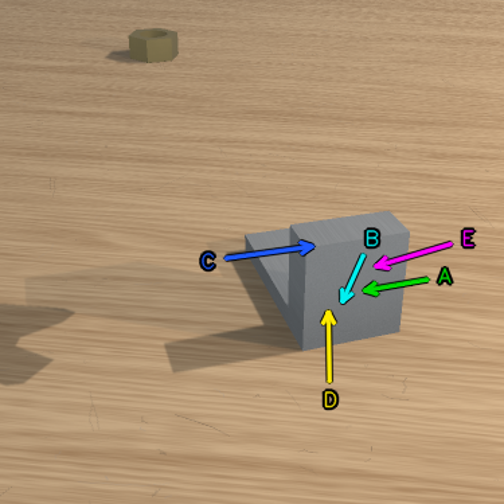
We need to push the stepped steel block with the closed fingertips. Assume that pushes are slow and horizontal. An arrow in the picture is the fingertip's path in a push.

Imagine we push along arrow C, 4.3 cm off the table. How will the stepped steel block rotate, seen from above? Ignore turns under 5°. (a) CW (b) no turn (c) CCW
c
